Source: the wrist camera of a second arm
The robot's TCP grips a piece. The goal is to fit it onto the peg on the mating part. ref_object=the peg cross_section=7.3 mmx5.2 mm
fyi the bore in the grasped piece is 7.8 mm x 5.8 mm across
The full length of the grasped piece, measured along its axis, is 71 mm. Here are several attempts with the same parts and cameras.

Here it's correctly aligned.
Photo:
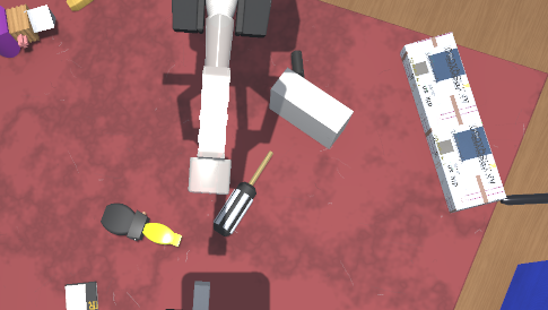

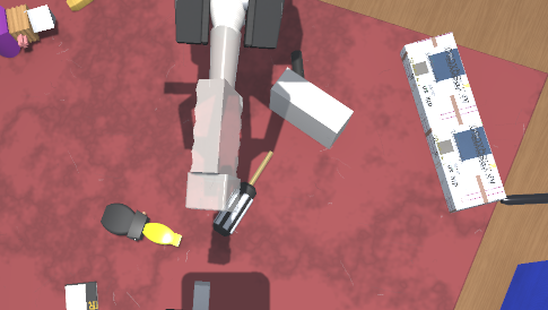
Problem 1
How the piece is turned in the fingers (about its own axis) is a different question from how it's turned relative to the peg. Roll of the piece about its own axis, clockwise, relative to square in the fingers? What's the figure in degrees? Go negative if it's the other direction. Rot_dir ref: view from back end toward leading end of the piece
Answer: 20

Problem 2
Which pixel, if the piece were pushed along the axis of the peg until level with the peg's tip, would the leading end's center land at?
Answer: (207, 288)

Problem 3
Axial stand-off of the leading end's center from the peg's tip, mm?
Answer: 24.6 mm

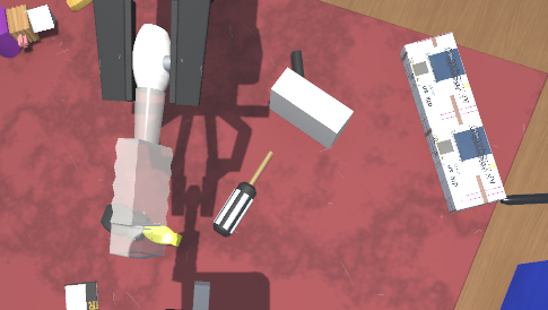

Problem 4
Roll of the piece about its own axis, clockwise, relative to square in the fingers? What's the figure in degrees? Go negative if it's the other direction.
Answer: 27

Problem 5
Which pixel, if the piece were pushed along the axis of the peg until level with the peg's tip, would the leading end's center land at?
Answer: (136, 278)

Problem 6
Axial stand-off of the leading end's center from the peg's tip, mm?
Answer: 8.0 mm

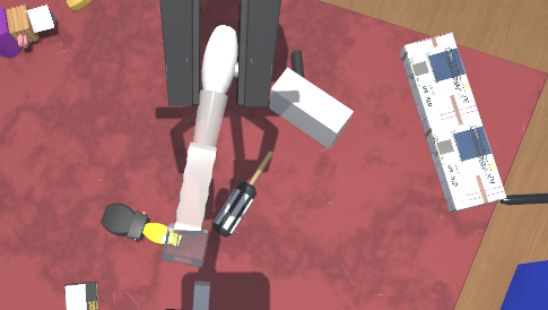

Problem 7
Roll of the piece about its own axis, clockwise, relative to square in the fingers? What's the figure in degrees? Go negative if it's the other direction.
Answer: 0

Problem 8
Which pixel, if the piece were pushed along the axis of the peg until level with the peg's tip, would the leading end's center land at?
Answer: (181, 283)

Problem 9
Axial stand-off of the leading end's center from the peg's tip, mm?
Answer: 7.7 mm

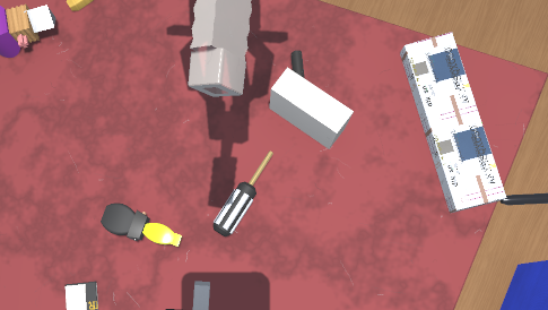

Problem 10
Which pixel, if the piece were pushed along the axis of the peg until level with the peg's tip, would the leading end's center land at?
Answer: (202, 279)

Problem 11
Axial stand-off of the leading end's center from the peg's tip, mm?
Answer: 63.5 mm

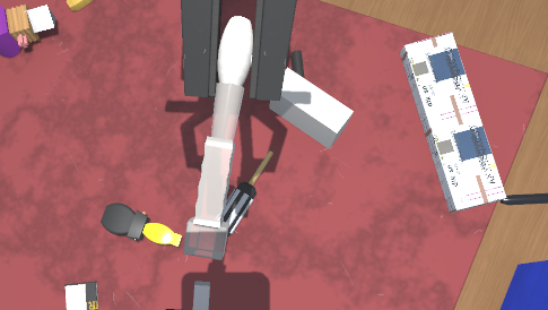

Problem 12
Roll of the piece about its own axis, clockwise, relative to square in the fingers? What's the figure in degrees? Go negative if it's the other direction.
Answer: 0

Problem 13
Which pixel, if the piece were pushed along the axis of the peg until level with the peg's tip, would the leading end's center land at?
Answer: (202, 283)

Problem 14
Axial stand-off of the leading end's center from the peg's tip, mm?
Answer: 10.2 mm

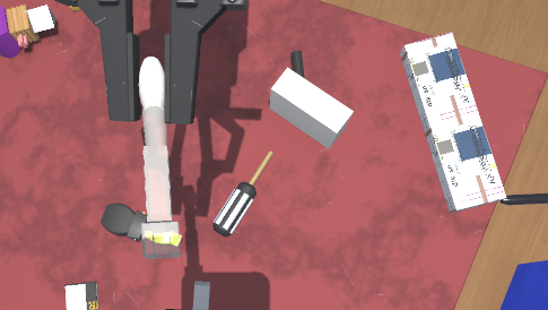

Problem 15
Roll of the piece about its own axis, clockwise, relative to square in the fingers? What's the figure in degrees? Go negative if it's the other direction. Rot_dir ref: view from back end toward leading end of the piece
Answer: -8

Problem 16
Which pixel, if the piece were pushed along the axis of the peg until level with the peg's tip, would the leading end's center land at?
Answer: (161, 276)

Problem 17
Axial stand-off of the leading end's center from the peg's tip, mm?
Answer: 7.3 mm

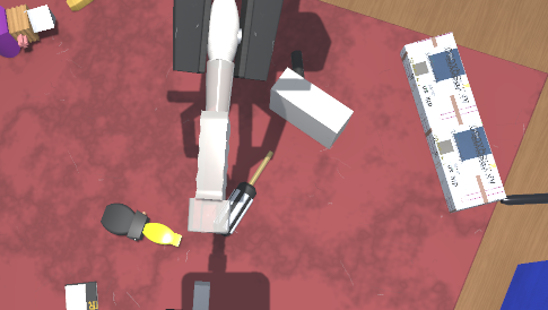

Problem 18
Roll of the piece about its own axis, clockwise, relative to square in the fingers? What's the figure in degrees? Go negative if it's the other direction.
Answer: 15

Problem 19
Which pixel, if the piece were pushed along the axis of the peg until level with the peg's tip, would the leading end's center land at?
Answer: (205, 283)

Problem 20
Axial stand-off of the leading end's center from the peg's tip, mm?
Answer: 17.5 mm
